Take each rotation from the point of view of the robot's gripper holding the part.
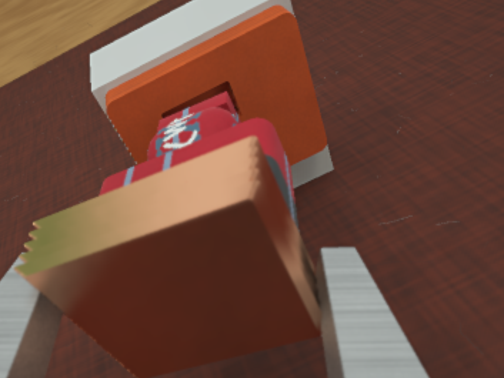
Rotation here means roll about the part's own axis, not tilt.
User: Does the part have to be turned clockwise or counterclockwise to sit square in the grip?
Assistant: clockwise
